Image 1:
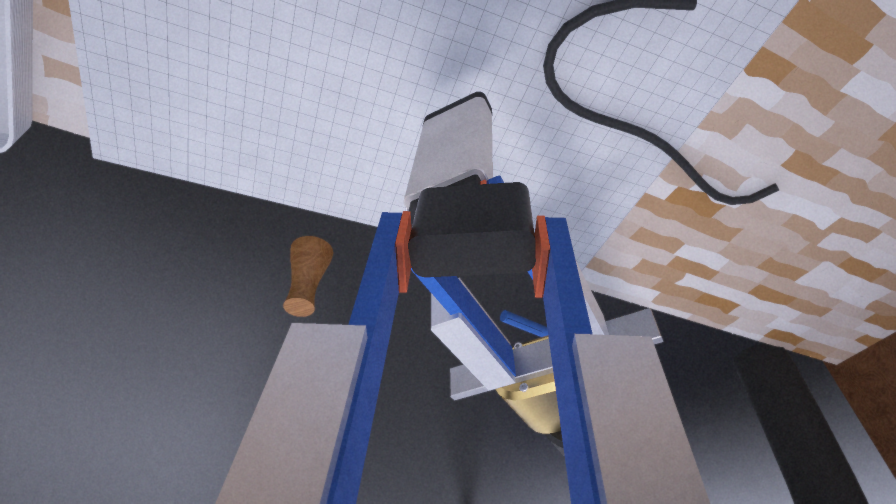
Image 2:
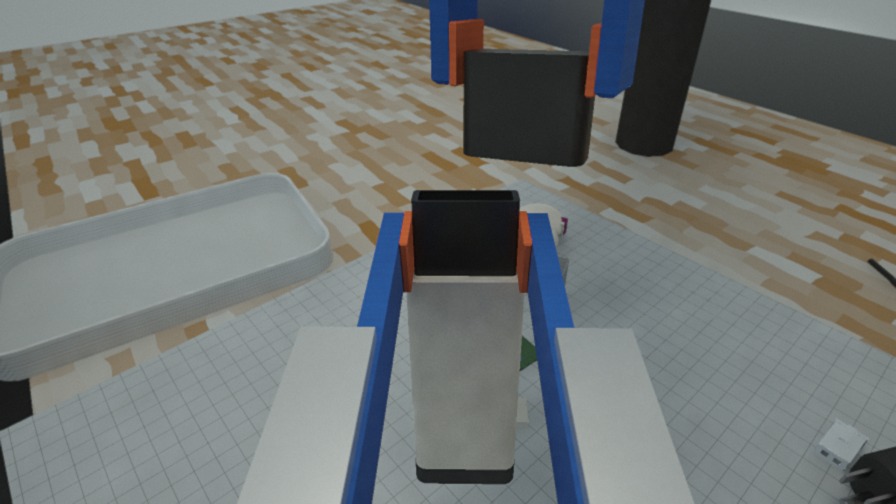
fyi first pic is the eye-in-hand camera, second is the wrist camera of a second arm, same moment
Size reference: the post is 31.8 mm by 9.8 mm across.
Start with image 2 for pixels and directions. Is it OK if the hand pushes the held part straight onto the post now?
No. Twist the held part 21° anticlockwise, as seen from its back end. Move the held part 17.4 mm to the left and 11.3 mm nearer to the camera. Then guide it straight on.
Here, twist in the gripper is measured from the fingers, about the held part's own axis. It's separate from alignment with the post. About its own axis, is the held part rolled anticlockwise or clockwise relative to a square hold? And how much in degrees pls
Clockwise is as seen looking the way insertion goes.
anticlockwise, 6°
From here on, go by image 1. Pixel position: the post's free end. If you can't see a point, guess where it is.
(443, 230)
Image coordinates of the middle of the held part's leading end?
(474, 204)
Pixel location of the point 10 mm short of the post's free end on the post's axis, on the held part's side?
(441, 246)
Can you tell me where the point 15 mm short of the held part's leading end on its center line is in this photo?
(473, 227)
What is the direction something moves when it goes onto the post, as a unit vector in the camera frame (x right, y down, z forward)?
[0.05, -0.59, 0.80]
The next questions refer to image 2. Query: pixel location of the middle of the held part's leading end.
(524, 155)
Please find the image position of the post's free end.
(465, 195)
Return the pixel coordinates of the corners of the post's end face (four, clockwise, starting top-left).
(413, 189), (517, 189), (520, 201), (410, 201)
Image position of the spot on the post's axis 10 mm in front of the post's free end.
(465, 162)
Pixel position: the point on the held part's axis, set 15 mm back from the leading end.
(527, 105)
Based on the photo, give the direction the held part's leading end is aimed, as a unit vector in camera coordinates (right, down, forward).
[0.00, 0.90, 0.43]
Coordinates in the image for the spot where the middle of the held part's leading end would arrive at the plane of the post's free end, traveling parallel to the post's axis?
(523, 184)
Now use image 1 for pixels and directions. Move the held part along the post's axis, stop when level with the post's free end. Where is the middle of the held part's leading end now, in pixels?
(474, 191)
